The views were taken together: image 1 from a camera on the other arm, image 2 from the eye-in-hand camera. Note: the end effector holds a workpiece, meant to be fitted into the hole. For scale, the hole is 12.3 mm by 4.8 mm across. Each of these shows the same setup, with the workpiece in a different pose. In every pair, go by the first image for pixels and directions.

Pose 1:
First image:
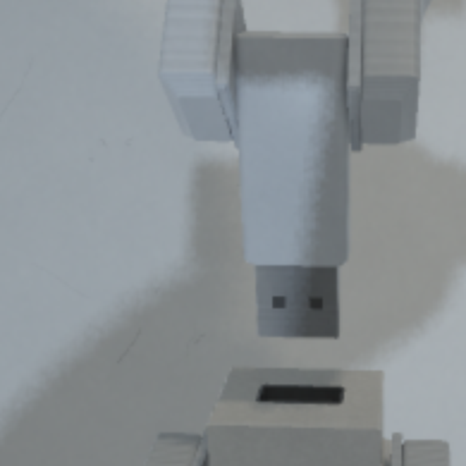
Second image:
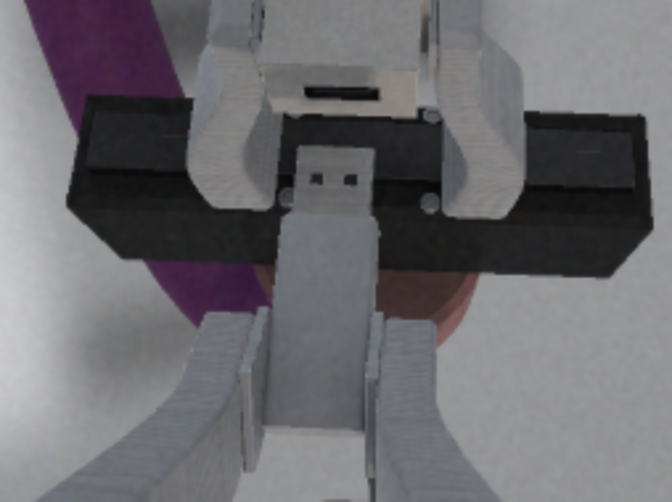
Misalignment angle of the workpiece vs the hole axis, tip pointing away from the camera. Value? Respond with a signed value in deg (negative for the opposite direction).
0
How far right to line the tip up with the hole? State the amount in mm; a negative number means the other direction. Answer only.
0
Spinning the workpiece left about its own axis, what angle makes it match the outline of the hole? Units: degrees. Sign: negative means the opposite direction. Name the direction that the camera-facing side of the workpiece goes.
0
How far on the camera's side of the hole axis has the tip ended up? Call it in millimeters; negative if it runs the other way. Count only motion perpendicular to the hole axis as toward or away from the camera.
0
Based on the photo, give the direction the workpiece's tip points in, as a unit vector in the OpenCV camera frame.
[-0.02, 0.93, 0.36]

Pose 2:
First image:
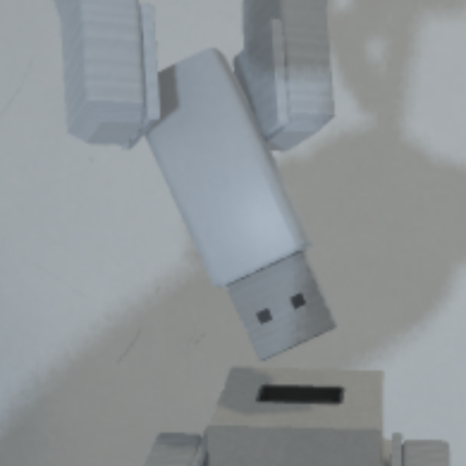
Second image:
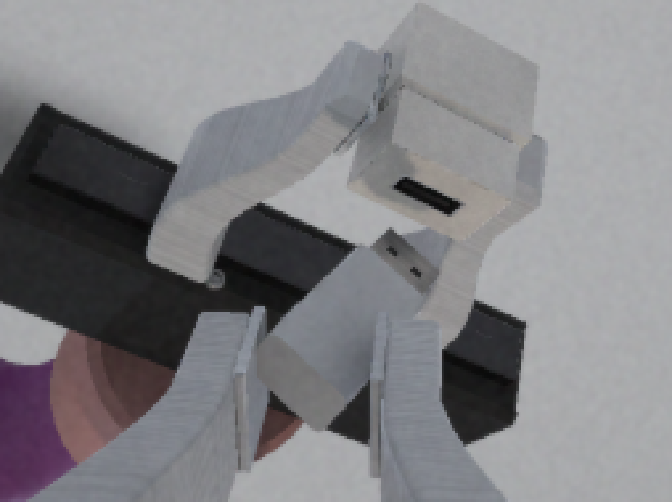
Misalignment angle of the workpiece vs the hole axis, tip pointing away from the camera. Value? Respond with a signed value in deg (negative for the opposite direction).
-24
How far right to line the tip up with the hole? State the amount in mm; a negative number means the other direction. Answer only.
0
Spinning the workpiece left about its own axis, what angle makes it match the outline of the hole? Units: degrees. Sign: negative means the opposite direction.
+2
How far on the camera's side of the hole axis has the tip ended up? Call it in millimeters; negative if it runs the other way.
+4
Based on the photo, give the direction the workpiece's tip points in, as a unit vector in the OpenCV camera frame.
[0.42, 0.91, 0.00]

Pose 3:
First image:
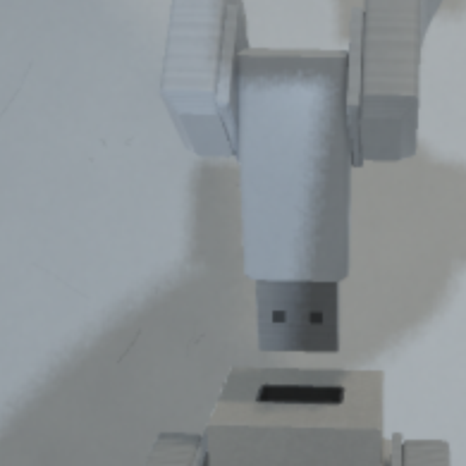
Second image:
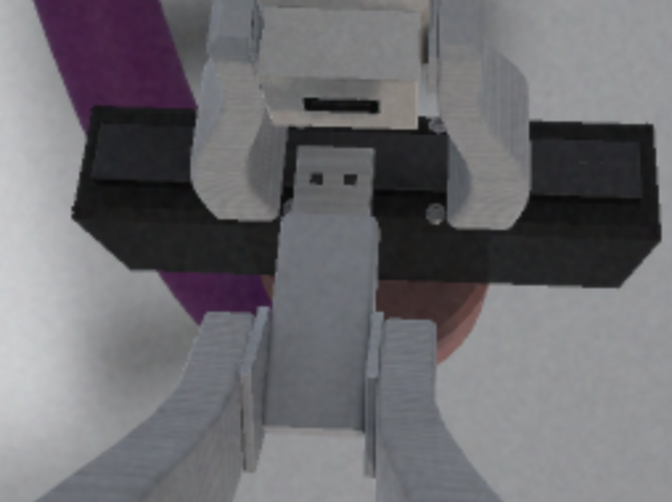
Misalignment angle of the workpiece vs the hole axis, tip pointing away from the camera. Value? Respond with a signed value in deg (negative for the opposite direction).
0
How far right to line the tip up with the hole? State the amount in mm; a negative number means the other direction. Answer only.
0
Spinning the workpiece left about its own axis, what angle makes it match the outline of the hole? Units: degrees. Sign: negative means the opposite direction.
0
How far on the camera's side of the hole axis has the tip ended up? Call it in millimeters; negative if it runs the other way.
0
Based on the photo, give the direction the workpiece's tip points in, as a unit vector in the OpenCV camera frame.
[-0.02, 0.93, 0.36]

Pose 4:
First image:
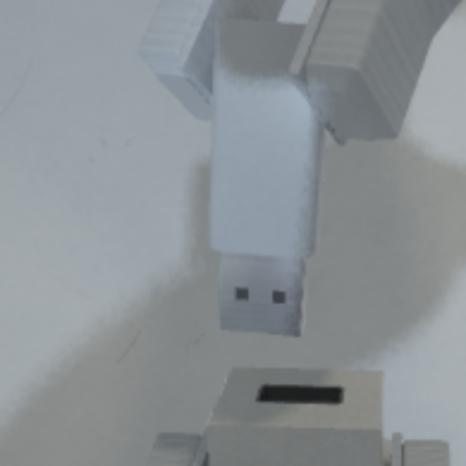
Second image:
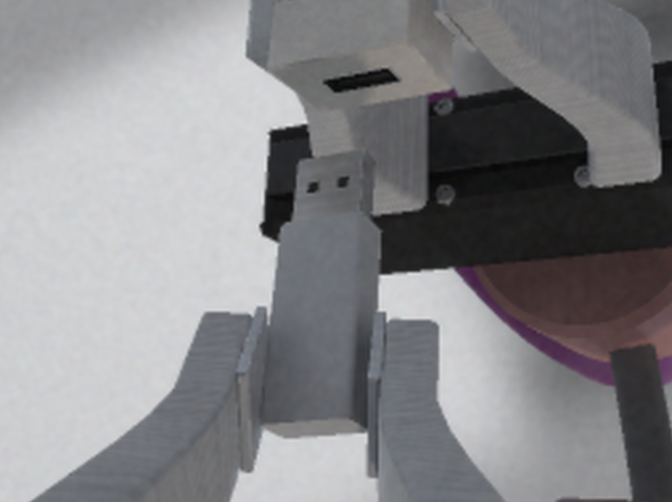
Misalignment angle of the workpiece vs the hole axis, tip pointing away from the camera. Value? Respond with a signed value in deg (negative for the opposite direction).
-5
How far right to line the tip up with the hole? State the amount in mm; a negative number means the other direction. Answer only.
+5
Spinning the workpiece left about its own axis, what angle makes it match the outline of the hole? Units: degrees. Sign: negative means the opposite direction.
-2
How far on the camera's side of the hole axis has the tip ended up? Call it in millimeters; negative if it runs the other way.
+2
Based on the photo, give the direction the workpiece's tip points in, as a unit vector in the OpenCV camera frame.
[-0.08, 0.96, 0.26]

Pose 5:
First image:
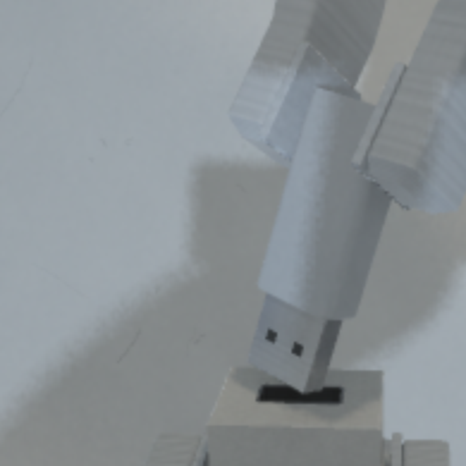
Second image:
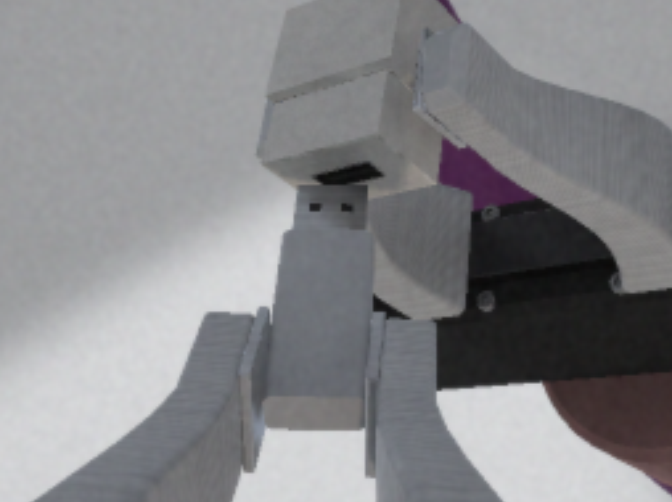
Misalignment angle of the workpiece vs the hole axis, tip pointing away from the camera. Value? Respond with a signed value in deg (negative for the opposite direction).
-9
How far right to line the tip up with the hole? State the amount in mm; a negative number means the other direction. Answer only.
+3
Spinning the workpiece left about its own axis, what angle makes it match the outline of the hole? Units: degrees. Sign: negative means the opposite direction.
-35
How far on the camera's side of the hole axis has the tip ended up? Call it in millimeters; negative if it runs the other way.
0
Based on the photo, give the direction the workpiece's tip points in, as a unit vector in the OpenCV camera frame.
[-0.29, 0.94, 0.17]
